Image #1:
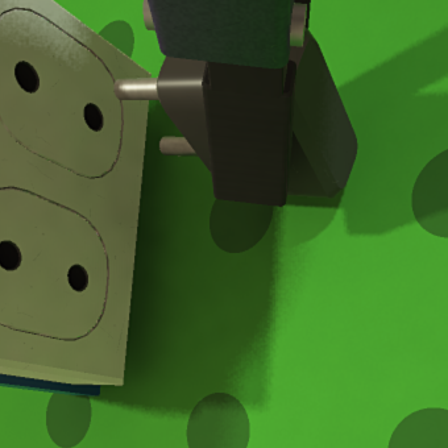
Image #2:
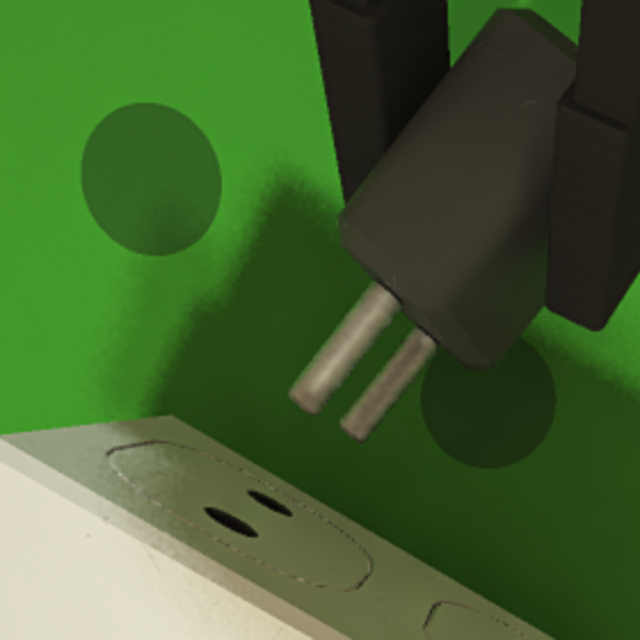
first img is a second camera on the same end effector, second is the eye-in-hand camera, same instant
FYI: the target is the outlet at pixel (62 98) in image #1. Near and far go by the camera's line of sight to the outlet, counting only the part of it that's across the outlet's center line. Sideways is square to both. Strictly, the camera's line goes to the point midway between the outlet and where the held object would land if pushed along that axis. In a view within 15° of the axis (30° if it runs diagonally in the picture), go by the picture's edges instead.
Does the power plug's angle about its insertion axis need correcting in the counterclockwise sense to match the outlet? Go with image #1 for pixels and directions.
Yes.
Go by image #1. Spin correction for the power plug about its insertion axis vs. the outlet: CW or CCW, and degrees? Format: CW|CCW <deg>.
CCW 15
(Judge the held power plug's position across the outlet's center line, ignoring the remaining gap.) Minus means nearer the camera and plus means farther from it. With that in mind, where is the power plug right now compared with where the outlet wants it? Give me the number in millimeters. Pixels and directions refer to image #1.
+11 mm
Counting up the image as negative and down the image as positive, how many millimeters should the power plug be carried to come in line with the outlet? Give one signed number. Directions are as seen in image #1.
-9 mm
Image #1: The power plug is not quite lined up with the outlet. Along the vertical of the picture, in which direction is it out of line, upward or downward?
Downward
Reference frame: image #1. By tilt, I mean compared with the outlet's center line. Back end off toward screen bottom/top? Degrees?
Toward screen bottom, 10°
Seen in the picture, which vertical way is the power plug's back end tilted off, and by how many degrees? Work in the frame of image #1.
Down, 10°
